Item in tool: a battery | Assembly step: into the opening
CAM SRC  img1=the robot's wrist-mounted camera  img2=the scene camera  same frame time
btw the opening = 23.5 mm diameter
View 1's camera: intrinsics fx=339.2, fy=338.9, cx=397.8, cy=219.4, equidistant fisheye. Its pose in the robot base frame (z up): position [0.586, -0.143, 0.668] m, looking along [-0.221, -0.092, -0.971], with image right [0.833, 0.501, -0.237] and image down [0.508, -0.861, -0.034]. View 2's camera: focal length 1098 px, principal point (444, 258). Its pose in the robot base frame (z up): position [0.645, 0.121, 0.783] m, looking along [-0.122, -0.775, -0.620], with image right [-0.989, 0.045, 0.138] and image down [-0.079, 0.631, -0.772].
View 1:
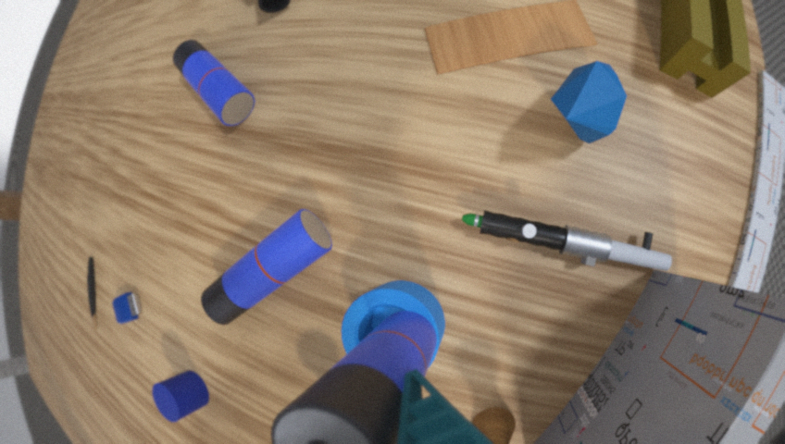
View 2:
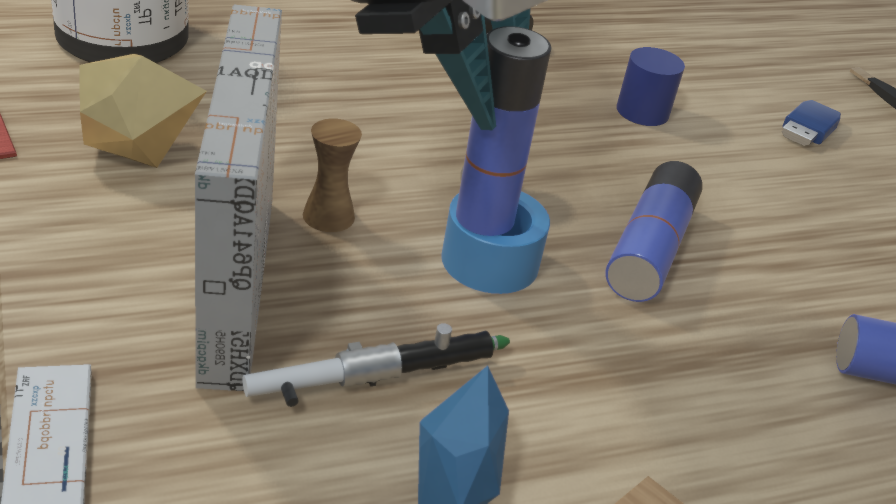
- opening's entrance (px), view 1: (387, 338)
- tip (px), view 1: (407, 339)
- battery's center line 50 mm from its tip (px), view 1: (361, 405)
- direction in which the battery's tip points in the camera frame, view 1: [0.22, 0.04, 0.97]
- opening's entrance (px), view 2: (500, 213)
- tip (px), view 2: (485, 218)
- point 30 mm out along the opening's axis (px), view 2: (515, 143)
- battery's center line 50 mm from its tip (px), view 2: (508, 96)
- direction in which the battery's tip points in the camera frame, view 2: [-0.13, 0.77, 0.63]
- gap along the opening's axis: 0.7 mm
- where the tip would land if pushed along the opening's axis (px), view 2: (484, 219)
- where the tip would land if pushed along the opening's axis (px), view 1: (407, 338)
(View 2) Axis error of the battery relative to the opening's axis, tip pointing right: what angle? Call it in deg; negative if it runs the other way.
1
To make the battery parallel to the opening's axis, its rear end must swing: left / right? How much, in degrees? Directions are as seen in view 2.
right, 1°
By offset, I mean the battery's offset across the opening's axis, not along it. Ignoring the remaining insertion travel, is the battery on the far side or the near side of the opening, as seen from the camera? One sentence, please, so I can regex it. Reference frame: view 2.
It is on the near side.
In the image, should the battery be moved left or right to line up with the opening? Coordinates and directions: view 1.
Left
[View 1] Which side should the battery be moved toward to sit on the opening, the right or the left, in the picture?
left
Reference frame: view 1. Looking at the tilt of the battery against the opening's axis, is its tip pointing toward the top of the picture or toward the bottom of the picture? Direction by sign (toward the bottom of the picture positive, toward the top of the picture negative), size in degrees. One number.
0
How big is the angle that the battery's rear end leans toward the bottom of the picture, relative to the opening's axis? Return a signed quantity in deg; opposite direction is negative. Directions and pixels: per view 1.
0
